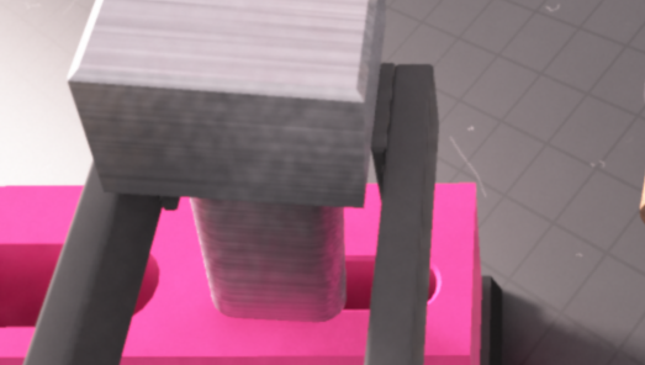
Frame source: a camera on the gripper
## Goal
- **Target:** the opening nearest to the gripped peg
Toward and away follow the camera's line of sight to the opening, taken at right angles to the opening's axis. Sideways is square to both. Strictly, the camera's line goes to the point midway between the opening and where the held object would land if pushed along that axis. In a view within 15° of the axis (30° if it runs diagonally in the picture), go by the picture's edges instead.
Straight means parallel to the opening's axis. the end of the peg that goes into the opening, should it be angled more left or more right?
right
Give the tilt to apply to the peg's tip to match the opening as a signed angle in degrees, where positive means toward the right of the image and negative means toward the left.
+6°
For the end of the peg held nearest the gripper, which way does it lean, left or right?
right
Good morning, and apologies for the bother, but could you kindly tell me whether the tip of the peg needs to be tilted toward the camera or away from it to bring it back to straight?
Toward
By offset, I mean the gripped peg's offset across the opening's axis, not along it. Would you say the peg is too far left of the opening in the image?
Yes
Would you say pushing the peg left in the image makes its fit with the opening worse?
Yes
